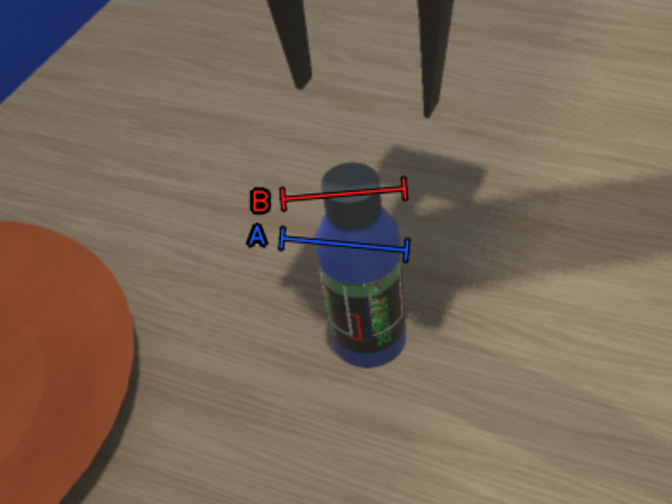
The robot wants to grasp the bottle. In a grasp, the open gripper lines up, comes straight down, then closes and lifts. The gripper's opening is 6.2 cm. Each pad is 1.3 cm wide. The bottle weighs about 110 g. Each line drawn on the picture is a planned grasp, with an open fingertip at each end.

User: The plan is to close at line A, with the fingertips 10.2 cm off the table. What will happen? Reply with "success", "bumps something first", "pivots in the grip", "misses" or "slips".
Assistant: slips
